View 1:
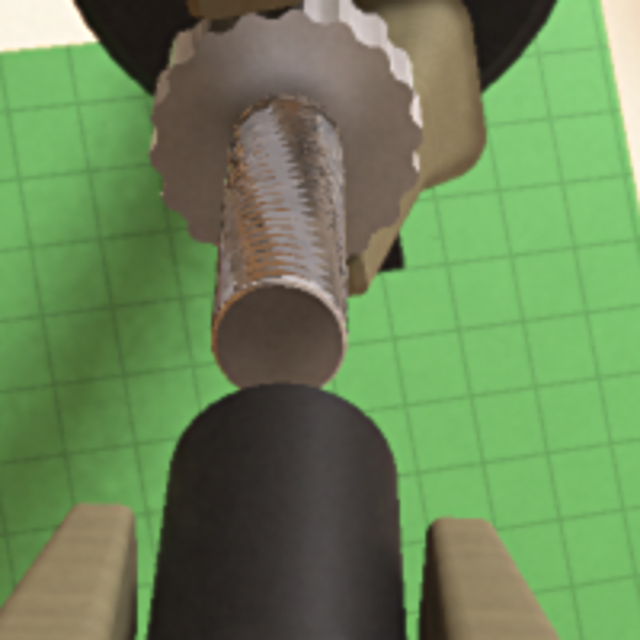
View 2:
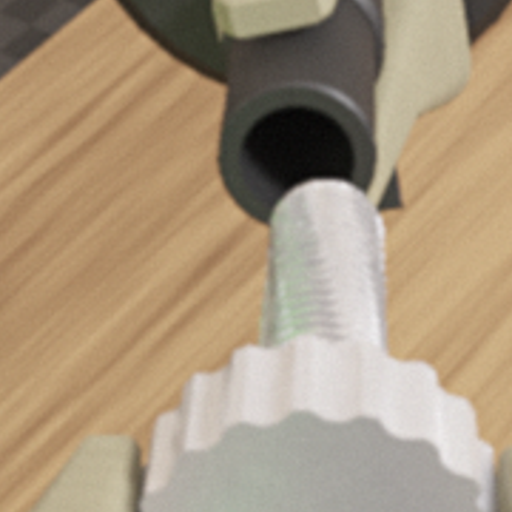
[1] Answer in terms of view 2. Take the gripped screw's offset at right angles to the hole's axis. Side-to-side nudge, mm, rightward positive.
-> -3.4 mm
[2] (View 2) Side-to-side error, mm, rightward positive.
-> 3.4 mm
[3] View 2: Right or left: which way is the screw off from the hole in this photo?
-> It's off to the right.
